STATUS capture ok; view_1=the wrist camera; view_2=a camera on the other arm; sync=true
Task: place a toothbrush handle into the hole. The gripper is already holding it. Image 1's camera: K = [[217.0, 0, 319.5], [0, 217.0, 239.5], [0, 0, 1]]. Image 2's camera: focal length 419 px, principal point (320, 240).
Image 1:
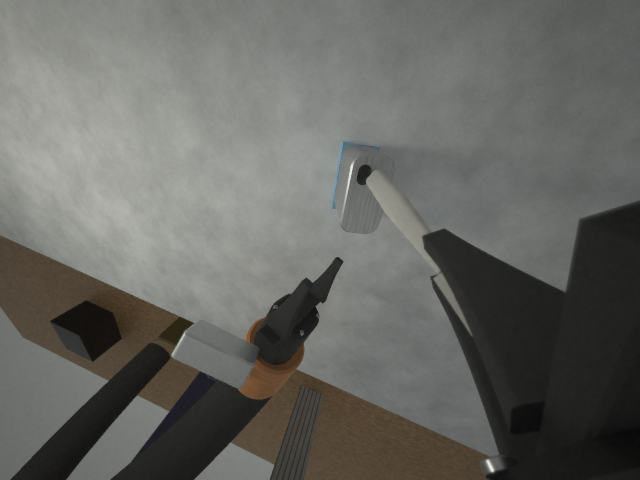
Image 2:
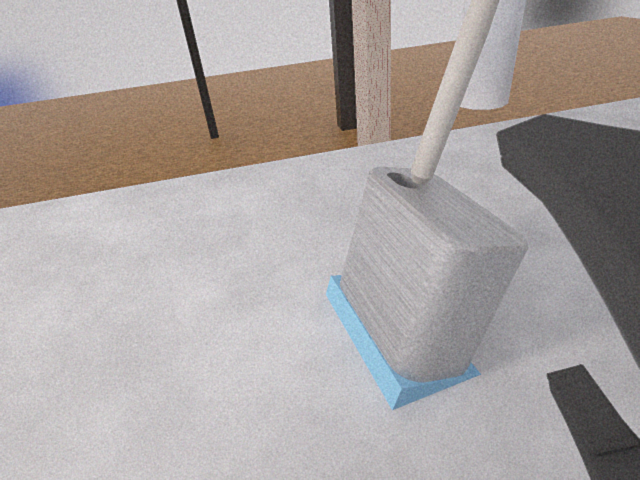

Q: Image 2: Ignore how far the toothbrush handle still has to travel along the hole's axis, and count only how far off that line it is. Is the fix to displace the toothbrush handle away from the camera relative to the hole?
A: No

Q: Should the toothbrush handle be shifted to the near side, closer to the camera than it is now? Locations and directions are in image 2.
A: Yes

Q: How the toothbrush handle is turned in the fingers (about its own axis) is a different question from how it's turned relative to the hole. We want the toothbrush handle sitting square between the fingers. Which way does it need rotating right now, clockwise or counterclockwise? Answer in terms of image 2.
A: It needs rotating clockwise, by 27°.

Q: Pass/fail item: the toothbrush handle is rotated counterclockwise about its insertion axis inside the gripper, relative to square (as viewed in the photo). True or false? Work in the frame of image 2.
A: True

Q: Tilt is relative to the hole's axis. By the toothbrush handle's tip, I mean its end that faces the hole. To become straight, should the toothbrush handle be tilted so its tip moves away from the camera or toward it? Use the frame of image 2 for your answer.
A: It should be tilted so its tip moves toward the camera.

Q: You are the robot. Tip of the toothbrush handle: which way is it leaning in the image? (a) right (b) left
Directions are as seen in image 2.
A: b

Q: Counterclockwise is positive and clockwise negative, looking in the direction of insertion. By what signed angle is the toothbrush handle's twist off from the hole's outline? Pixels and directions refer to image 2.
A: -33°

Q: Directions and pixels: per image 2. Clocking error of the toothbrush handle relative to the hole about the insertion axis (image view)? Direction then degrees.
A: CW 33 deg

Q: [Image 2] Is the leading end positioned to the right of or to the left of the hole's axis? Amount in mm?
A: right, 6.4 mm

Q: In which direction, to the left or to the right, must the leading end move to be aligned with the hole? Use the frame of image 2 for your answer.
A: left
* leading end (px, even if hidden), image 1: (373, 176)
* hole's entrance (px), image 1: (364, 175)
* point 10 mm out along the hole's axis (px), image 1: (366, 178)
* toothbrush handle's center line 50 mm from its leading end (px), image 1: (391, 199)
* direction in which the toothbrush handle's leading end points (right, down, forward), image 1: [-0.03, -0.54, 0.84]
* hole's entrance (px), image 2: (403, 180)
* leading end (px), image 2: (418, 180)
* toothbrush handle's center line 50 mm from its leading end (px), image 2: (463, 58)
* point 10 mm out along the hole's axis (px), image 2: (409, 157)
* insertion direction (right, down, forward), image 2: [-0.19, 0.86, 0.48]
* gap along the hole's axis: 0.4 mm
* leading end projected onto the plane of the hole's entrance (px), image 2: (418, 181)
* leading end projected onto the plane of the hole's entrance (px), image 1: (373, 176)

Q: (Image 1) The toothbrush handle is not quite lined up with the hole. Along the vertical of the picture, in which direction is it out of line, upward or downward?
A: Downward

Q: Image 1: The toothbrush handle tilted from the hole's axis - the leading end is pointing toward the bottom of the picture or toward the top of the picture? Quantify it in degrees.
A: up, 3°

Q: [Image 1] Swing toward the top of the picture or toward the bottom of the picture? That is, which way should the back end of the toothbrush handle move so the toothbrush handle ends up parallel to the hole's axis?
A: up
